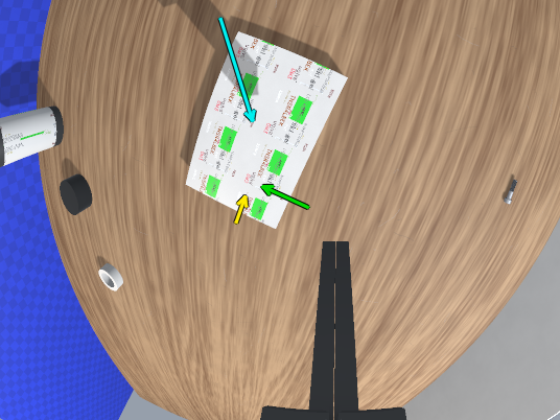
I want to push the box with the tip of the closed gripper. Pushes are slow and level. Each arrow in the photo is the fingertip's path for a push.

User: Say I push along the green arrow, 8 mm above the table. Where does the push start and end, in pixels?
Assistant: From (307, 207) to (263, 186)

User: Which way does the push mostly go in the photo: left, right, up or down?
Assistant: left

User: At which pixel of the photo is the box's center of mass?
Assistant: (258, 132)

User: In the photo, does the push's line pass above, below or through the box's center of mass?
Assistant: Below it

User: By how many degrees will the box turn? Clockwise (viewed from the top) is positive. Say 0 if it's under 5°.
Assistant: 19
